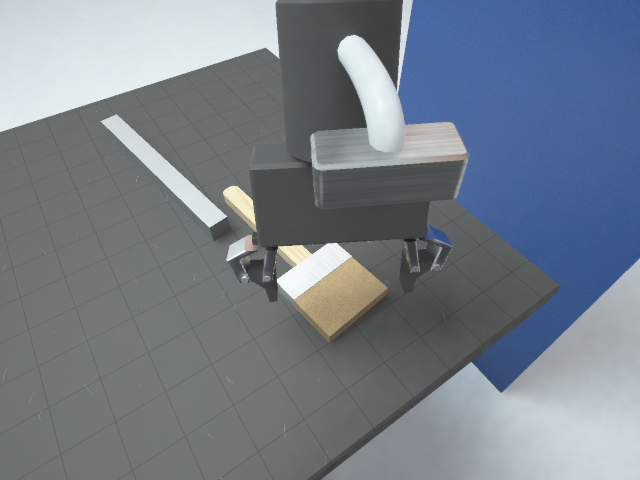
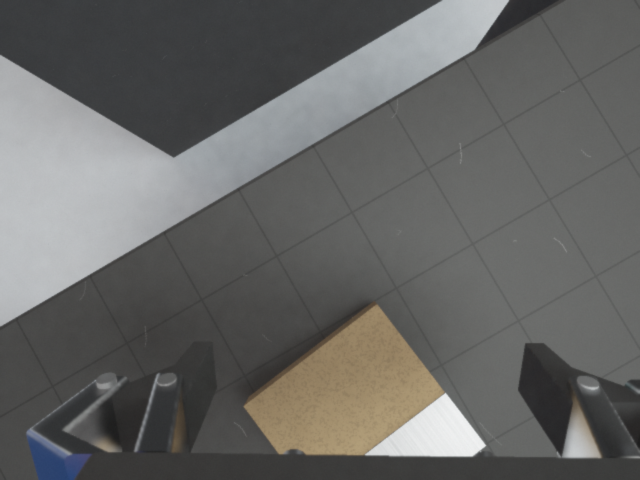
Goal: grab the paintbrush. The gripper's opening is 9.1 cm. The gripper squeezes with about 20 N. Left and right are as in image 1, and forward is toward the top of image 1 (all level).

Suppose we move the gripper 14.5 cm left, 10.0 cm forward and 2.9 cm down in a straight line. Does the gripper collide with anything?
No.
